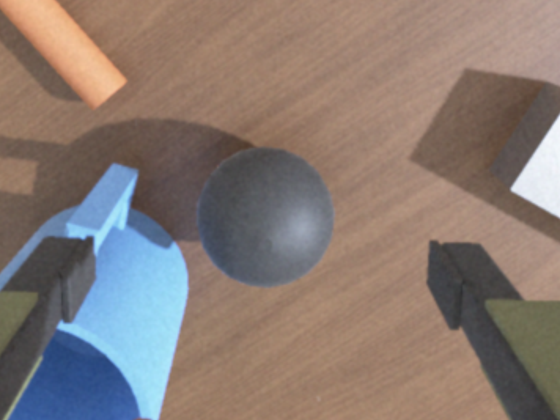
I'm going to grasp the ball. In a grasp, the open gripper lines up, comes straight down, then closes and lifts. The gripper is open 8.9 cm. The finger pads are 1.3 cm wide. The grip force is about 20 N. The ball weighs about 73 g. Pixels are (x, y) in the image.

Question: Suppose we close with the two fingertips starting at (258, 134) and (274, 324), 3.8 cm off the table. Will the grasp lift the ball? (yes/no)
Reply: yes
